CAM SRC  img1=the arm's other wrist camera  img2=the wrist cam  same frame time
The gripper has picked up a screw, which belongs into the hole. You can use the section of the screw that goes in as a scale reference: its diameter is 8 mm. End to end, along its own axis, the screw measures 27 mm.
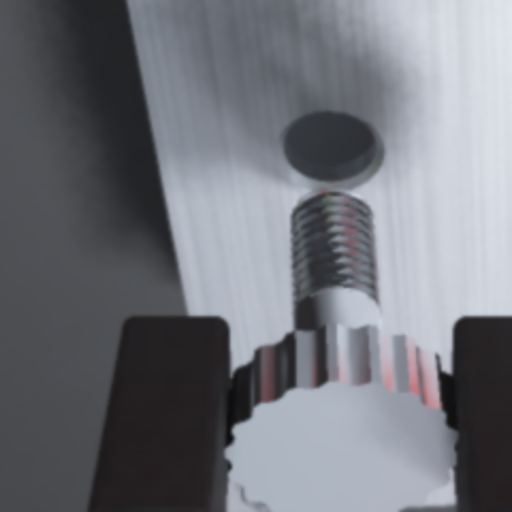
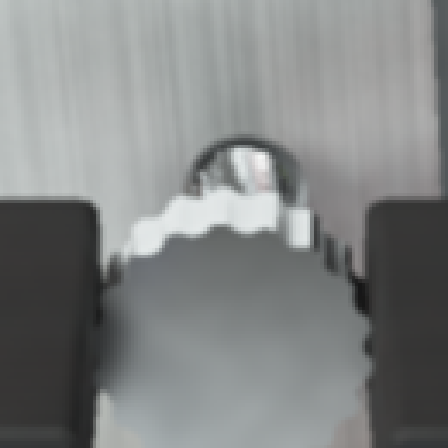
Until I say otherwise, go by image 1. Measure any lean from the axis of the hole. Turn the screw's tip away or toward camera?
away

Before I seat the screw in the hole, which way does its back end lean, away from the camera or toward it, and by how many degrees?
Away from the camera, by 2.1 degrees.

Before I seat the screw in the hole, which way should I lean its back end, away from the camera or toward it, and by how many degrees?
Toward the camera, by 2.1 degrees.

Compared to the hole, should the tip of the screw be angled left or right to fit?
Right.

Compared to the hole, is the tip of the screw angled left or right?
Left.

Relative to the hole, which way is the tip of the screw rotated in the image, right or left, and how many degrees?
Left, 2.1 degrees

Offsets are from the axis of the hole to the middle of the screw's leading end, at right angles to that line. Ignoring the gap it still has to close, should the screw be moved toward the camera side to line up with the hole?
Yes

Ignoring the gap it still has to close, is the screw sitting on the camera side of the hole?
No

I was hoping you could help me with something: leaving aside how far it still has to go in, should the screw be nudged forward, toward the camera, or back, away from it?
forward
